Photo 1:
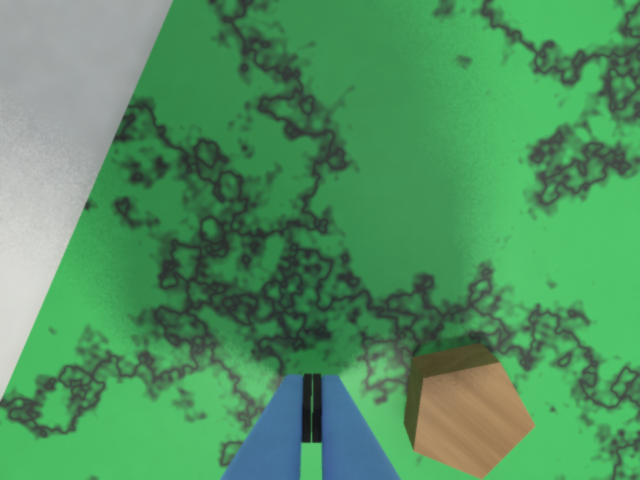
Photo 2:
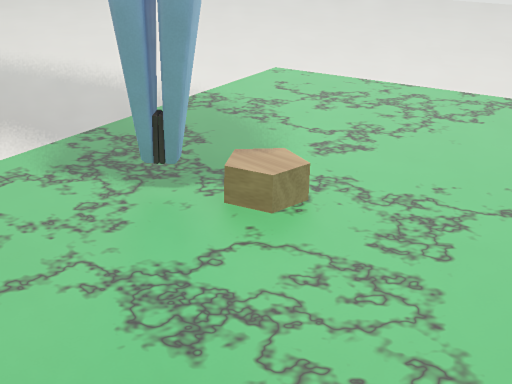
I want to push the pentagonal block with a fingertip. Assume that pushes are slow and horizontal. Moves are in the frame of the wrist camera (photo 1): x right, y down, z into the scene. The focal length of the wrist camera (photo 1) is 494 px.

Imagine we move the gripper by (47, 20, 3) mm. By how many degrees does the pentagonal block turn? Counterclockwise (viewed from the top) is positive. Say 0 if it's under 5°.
51

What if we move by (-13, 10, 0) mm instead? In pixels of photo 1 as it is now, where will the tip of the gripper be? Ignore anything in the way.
(266, 424)

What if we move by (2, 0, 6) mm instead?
(319, 383)
